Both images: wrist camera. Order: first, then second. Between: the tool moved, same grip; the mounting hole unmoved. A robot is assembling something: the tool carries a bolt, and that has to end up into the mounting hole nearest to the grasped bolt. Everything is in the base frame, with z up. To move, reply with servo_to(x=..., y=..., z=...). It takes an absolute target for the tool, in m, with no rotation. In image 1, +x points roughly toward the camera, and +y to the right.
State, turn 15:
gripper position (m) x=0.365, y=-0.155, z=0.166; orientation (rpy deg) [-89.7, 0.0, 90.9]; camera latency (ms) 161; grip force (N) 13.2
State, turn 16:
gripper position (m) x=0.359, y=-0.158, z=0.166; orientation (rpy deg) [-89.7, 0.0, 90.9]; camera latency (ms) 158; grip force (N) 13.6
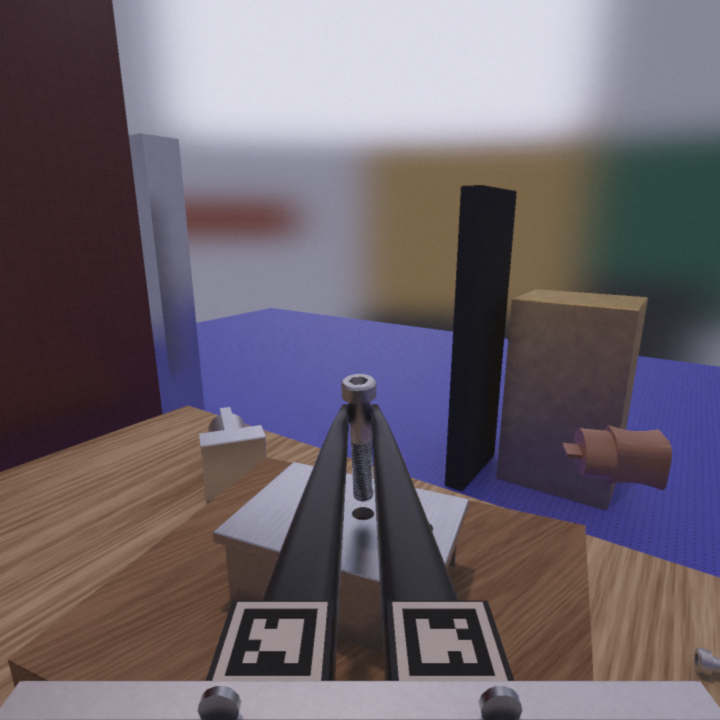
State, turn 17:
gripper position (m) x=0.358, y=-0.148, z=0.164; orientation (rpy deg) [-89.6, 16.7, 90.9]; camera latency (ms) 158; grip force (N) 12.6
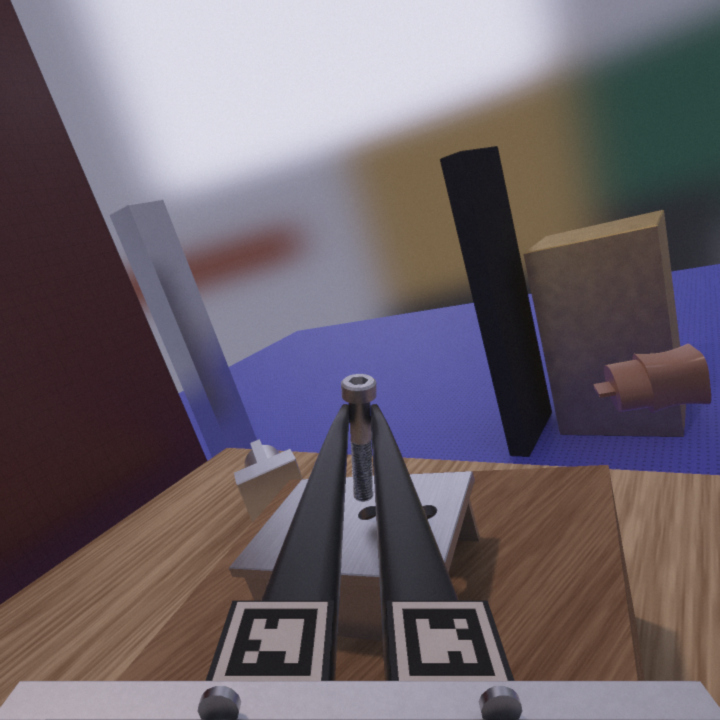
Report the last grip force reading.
12.6 N
